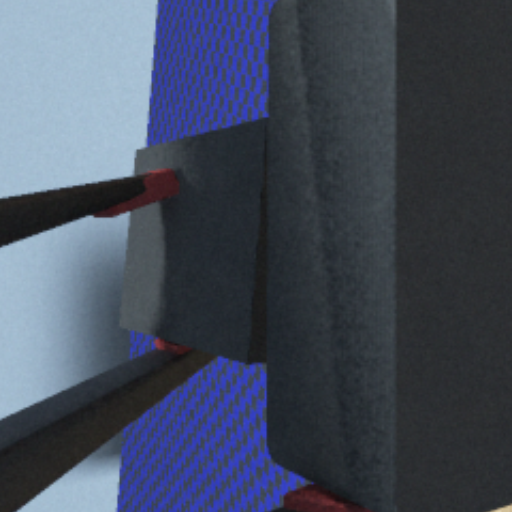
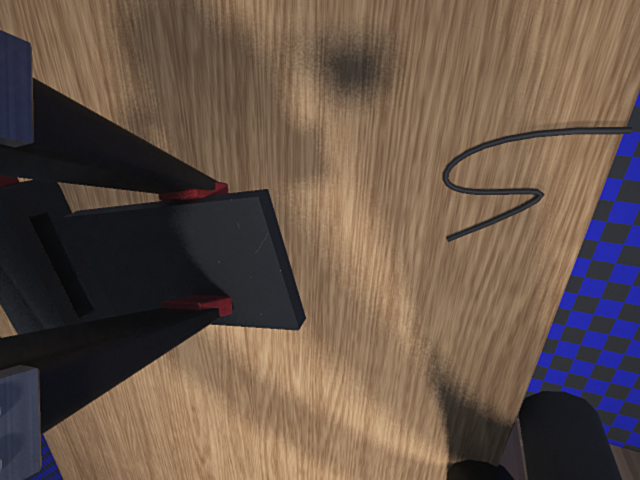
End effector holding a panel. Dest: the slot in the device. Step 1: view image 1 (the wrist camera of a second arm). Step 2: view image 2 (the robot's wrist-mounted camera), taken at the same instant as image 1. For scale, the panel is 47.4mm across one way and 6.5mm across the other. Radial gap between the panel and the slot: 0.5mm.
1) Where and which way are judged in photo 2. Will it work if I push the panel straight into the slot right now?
Not yet. Turn the panel 4° clockwise, as seen from its rear end. Then slide it straight in.

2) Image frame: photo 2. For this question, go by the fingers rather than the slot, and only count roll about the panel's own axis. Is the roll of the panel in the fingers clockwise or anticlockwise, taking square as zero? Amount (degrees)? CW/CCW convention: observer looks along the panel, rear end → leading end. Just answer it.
anticlockwise, 27°
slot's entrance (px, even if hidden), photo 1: (330, 241)
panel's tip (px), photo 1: (274, 240)
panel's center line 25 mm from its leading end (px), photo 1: (226, 239)
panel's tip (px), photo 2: (98, 266)
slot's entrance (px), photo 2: (64, 267)
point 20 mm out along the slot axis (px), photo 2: (94, 266)
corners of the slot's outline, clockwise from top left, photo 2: (29, 217), (47, 211), (94, 309), (79, 318)
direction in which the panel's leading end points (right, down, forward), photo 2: [-0.91, 0.04, 0.41]
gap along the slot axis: 23 mm
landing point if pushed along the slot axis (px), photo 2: (64, 267)
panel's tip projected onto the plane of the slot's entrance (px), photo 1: (329, 241)
